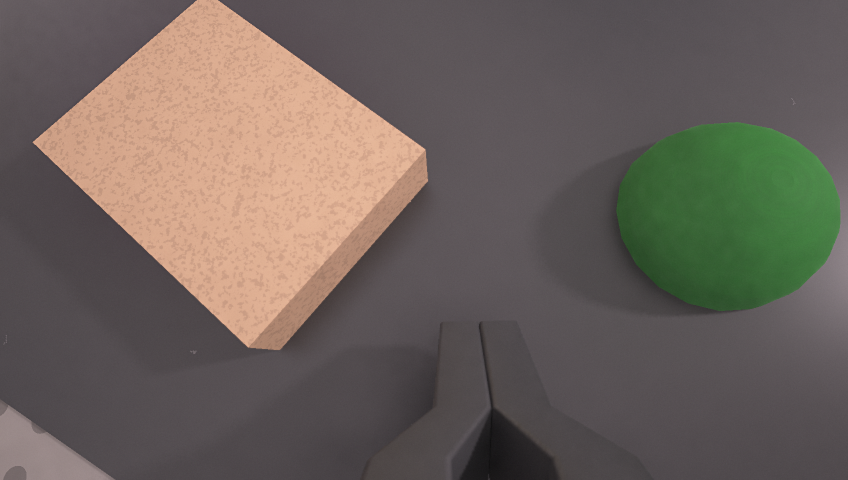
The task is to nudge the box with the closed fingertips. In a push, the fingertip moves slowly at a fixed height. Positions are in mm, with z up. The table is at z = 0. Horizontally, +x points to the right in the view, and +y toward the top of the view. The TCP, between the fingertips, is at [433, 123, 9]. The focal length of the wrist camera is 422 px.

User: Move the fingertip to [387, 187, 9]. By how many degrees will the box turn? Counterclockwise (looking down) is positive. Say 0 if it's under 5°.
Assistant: 24
